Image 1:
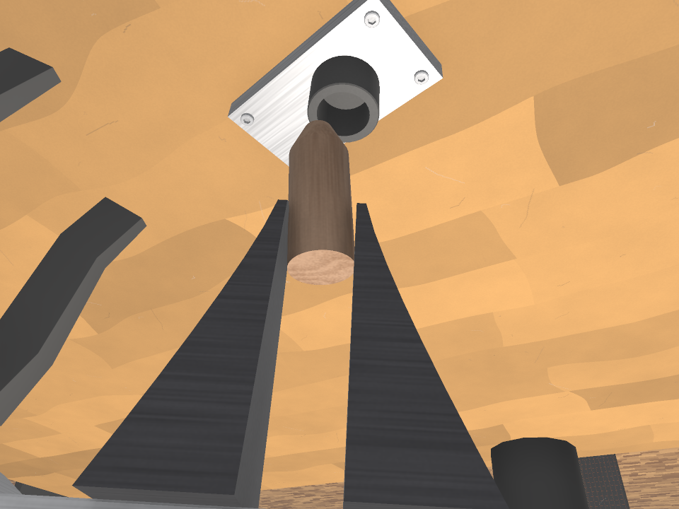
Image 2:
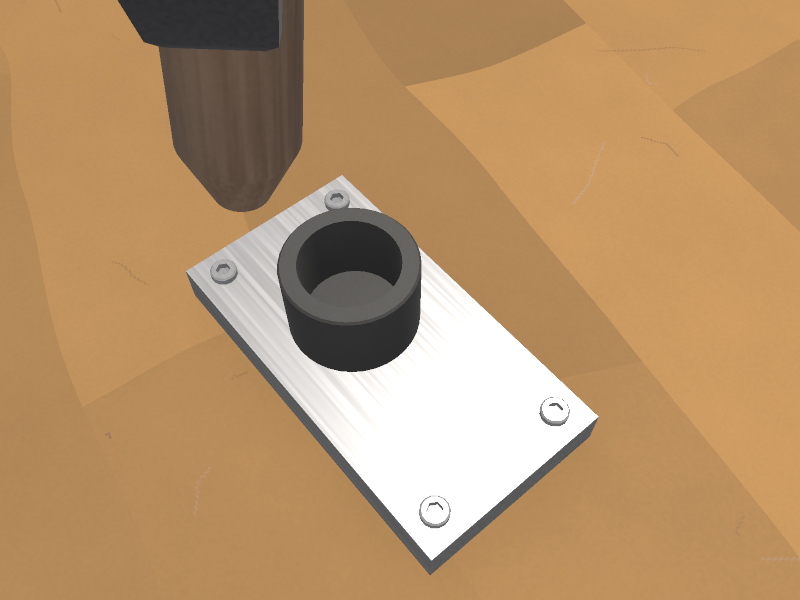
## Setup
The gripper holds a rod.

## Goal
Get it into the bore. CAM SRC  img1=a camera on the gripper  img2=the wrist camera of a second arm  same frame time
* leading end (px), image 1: [318, 130]
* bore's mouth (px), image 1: [343, 114]
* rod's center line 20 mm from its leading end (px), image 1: [319, 182]
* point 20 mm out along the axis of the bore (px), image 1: [340, 153]
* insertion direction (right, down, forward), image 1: [0.05, -0.78, 0.62]
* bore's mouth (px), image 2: [349, 262]
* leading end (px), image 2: [242, 191]
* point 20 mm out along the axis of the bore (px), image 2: [341, 185]
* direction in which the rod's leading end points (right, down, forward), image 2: [-0.10, 0.61, 0.78]
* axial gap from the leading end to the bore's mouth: 25.5 mm
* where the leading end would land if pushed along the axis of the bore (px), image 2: [267, 290]
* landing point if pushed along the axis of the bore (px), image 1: [324, 80]
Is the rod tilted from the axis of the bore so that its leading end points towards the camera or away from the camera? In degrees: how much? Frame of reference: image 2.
towards, 4°
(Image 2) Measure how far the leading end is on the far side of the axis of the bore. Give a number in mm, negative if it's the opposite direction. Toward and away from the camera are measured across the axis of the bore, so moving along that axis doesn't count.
-2.9
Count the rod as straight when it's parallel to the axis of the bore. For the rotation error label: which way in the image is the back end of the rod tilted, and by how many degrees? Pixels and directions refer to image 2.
Right, 7°
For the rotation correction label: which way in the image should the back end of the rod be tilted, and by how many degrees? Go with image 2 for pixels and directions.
Left, 7°
